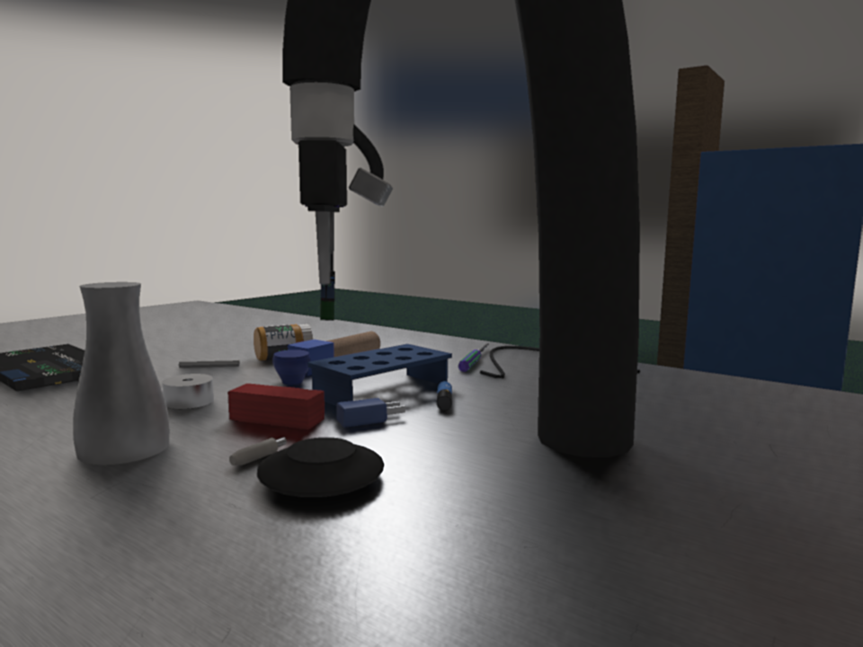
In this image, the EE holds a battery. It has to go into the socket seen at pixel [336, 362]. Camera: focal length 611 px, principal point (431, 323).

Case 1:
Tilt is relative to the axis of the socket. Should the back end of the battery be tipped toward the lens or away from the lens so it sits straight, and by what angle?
Toward the lens, 9°
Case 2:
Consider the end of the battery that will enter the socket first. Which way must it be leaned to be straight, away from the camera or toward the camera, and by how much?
Away from the camera, 9°
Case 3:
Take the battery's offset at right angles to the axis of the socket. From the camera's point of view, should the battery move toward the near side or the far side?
Toward the near side.
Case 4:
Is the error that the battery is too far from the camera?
Yes
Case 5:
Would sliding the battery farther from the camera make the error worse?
Yes
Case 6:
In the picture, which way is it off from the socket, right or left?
left
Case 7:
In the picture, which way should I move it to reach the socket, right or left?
right
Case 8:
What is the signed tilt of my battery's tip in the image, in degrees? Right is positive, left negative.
-2°
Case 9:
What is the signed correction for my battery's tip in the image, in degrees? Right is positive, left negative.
2°
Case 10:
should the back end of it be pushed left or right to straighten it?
left
